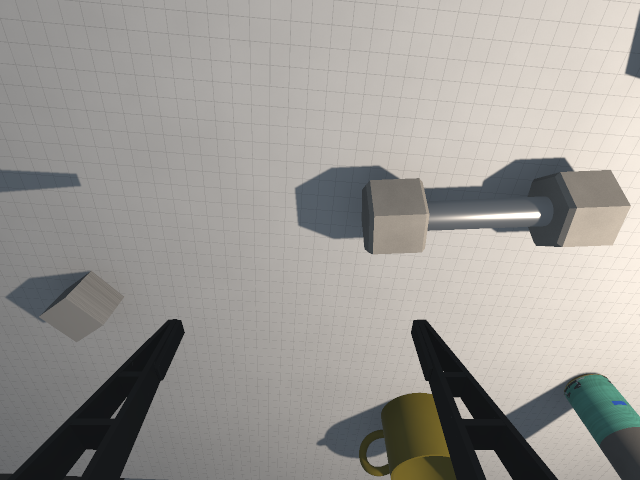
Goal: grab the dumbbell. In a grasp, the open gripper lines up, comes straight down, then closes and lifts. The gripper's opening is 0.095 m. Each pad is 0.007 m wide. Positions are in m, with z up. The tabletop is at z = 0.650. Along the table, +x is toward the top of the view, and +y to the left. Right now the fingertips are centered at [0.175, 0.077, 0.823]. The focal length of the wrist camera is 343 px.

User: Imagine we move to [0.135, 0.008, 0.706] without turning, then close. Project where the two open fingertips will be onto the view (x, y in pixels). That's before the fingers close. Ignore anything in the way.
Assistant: [335, 252] and [459, 253]

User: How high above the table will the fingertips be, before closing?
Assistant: 0.056 m

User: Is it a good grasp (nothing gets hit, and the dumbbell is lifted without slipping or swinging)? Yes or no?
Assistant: No

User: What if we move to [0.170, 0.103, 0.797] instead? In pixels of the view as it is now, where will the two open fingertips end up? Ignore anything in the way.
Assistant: [150, 294] and [343, 295]

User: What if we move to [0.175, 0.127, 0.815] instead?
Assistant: [73, 312] and [291, 312]

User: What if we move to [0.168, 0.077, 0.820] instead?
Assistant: [189, 331] and [407, 331]

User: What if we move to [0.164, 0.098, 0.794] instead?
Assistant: [166, 300] and [354, 300]

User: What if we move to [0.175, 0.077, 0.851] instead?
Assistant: [155, 385] and [430, 386]

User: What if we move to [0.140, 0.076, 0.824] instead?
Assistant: [200, 381] and [404, 381]

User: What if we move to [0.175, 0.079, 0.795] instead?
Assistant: [199, 283] and [394, 283]

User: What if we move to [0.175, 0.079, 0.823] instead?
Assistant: [178, 325] and [407, 326]
